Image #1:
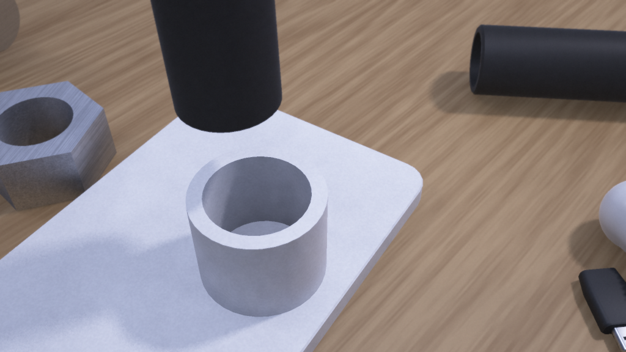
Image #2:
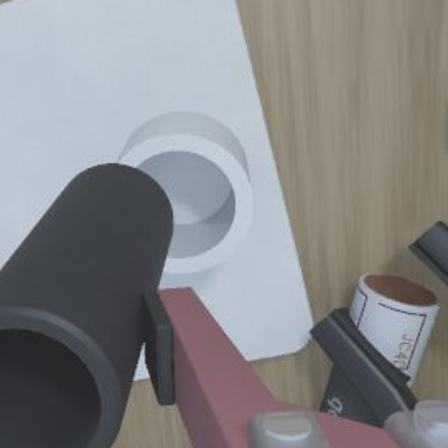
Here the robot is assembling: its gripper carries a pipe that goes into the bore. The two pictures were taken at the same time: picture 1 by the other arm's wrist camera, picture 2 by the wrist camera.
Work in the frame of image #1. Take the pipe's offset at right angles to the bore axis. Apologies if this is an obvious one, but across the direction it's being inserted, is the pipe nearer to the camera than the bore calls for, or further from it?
further

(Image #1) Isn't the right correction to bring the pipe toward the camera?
Yes

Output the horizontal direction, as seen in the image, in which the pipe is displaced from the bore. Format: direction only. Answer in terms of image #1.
left

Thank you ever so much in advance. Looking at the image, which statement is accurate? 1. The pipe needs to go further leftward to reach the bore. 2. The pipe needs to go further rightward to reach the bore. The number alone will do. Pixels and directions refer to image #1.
2

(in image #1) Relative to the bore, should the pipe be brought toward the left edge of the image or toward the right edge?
It should be brought toward the right edge.

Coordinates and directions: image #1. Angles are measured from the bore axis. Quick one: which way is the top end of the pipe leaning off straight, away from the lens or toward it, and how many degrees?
Away from the lens, 2°

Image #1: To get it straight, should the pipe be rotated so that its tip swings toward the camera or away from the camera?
Away from the camera

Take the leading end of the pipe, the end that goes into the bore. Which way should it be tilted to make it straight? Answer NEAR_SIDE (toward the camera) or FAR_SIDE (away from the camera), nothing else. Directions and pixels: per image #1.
FAR_SIDE
